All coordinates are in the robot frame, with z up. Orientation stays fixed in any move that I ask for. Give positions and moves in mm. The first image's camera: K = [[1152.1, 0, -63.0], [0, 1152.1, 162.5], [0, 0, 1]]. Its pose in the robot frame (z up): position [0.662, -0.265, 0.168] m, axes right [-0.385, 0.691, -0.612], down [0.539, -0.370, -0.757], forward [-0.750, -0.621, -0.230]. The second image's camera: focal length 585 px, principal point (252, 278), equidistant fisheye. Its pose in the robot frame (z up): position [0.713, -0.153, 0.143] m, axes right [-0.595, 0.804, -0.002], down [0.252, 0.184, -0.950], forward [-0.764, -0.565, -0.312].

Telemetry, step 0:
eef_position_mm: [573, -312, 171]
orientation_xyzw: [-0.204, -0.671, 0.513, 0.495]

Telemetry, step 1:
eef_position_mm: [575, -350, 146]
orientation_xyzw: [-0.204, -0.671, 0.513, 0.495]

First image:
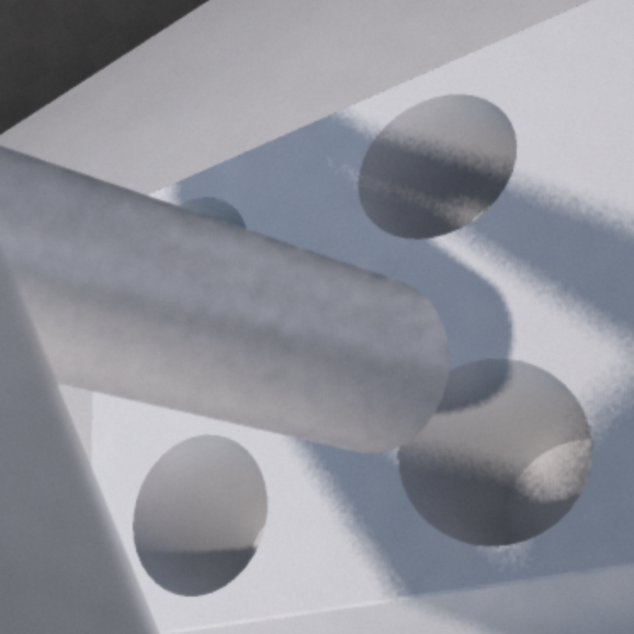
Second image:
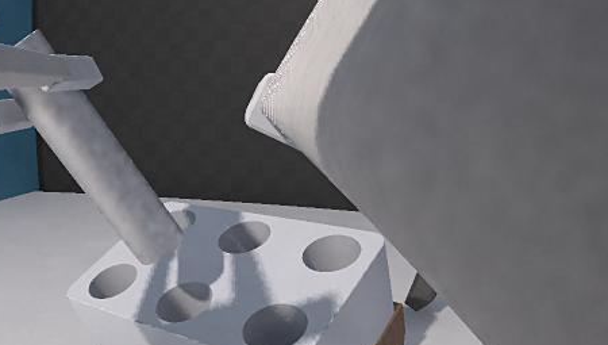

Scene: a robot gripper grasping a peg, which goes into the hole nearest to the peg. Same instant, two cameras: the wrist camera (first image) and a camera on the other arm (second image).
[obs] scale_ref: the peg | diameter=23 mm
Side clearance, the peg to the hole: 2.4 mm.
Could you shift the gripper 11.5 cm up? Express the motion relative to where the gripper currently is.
[0, 0, 115]

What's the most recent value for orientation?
[-0.204, -0.671, 0.513, 0.495]
